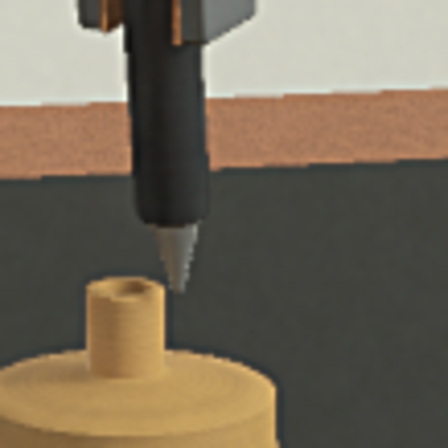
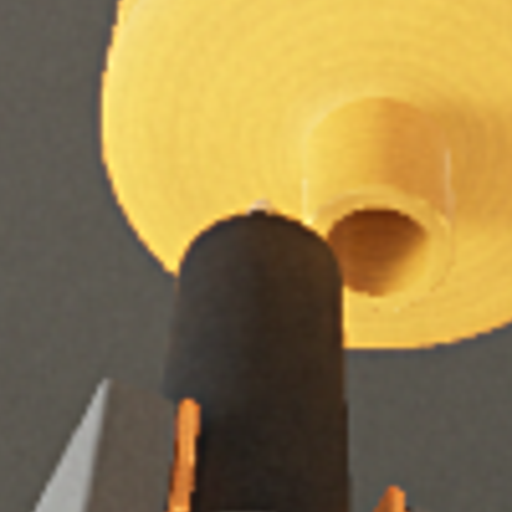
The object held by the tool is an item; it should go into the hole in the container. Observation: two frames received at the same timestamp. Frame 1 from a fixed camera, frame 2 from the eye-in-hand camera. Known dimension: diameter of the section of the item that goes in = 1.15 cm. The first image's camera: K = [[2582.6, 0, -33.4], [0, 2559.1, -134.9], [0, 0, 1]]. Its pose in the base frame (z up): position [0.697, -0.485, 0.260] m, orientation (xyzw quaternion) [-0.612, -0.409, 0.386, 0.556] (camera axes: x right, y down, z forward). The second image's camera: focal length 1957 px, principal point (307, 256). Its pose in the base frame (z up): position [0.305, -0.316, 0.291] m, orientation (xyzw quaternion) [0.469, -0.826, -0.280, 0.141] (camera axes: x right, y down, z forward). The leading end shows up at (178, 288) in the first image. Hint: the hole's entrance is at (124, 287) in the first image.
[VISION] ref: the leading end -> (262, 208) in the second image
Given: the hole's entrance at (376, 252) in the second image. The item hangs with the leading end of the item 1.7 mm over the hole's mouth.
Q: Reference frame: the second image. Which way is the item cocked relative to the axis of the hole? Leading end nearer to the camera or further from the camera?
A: Further
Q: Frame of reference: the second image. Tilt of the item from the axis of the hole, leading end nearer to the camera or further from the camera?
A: Further
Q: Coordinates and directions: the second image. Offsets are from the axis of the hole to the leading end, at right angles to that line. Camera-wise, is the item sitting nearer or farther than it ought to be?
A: nearer
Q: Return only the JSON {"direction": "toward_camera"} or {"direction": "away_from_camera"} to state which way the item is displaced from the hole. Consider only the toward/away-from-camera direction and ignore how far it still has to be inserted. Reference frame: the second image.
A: {"direction": "toward_camera"}
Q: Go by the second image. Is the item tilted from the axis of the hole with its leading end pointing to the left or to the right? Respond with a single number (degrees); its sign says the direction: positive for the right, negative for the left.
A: -1
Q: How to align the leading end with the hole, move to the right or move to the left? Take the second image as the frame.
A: Right
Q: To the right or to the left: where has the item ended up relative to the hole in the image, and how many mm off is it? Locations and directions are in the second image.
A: To the left, 12 mm
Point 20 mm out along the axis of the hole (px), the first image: (123, 197)
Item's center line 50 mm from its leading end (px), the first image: (164, 70)
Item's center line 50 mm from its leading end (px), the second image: (250, 462)
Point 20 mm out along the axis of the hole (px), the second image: (376, 371)
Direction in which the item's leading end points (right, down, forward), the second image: [0.00, -0.44, 0.90]
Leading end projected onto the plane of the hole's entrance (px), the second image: (263, 198)
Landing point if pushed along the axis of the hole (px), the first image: (178, 296)
